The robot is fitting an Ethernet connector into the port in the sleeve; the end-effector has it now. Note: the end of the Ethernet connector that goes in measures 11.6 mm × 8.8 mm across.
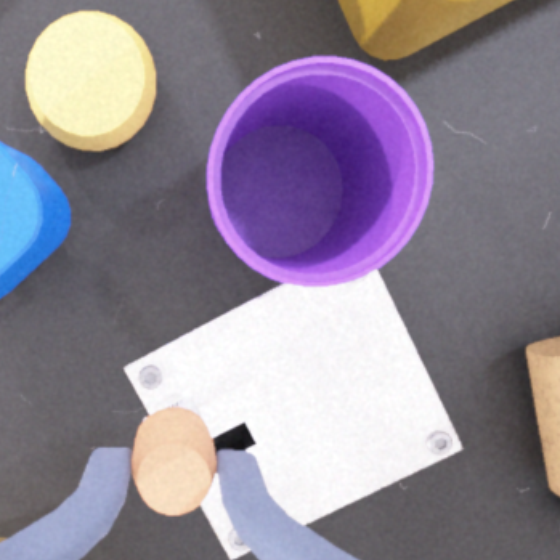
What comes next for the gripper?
Shift the Ethernet connector 1.23 cm to the right and 1.47 cm further from the camera. Then push it straight in.
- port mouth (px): [230, 443]
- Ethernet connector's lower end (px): [174, 419]
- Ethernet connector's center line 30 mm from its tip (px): [174, 471]
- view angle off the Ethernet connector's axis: 17°
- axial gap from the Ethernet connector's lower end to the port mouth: 2.22 cm
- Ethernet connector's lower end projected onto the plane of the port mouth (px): [174, 393]
